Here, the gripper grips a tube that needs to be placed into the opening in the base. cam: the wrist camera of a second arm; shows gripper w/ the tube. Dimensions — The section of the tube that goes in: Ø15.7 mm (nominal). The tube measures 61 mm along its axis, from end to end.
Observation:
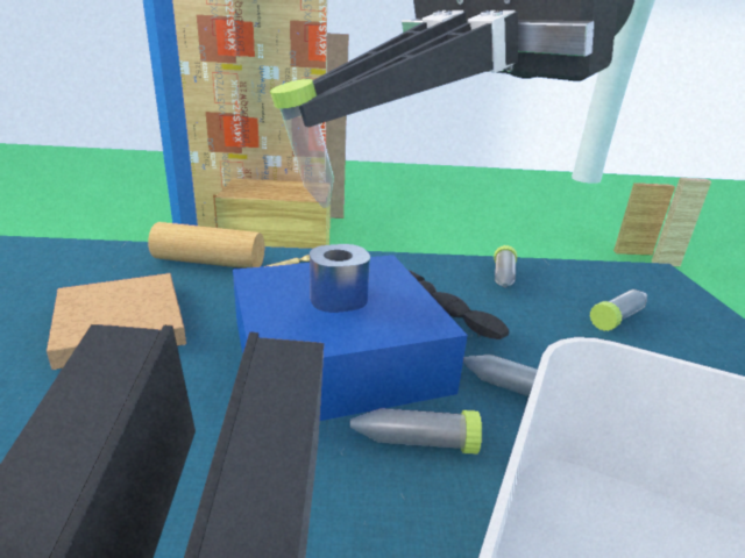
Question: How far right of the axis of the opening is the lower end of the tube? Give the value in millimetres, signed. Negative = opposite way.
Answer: -7.0
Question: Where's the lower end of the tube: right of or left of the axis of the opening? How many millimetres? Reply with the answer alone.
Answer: Left, 7.0 mm
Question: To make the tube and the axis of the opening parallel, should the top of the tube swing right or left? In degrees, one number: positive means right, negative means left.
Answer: 15
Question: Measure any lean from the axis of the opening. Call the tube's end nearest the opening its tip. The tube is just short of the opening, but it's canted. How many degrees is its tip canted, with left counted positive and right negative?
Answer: -15°
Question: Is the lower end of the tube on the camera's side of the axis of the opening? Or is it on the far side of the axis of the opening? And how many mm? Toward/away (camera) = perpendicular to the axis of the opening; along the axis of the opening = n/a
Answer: Camera's side, 3.9 mm
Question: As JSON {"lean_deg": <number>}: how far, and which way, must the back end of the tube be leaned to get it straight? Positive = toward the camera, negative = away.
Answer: {"lean_deg": -7}
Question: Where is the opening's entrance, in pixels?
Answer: [338, 255]
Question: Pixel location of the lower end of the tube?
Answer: [325, 206]
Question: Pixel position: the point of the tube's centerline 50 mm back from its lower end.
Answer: [298, 110]
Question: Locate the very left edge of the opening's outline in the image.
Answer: [323, 255]
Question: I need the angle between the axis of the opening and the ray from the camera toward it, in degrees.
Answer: 66°
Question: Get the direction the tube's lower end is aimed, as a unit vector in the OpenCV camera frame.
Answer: [0.20, 0.81, 0.55]
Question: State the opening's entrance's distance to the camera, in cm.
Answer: 27.3 cm
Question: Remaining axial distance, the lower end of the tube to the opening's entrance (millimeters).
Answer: 29.5 mm
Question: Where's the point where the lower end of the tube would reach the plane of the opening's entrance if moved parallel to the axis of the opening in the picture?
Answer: [325, 257]
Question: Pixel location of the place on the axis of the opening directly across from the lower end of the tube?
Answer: [339, 204]
